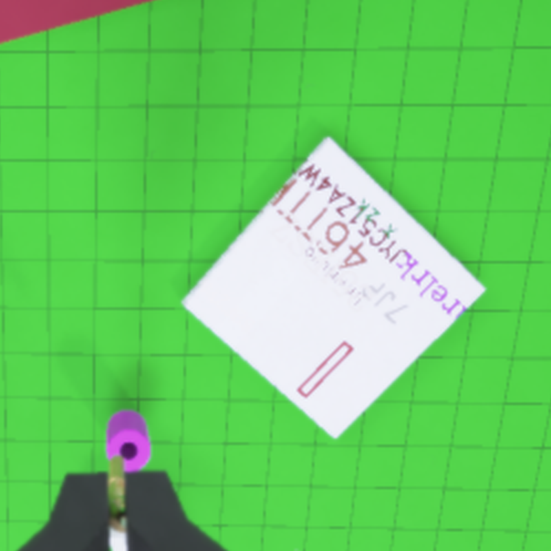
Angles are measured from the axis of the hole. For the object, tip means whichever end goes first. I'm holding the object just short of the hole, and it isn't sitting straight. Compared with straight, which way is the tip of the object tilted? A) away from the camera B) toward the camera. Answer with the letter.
A

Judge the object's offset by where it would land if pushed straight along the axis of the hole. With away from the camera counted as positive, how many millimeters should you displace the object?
2 mm

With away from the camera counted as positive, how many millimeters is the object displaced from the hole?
-2 mm

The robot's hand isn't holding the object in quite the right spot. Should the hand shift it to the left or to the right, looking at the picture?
It should shift it to the right.

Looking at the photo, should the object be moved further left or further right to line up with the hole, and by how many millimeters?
Further right, 3 mm

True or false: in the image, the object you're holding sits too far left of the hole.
True
